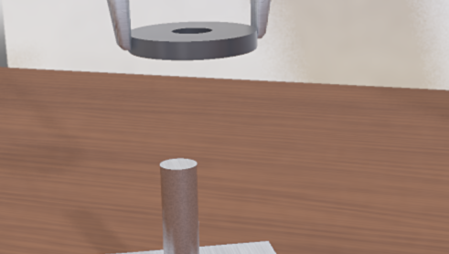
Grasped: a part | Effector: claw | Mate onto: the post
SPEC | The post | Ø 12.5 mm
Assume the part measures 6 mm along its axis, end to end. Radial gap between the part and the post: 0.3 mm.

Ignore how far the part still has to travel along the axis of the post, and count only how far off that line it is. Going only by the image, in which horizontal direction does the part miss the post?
Rightward
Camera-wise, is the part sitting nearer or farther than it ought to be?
nearer
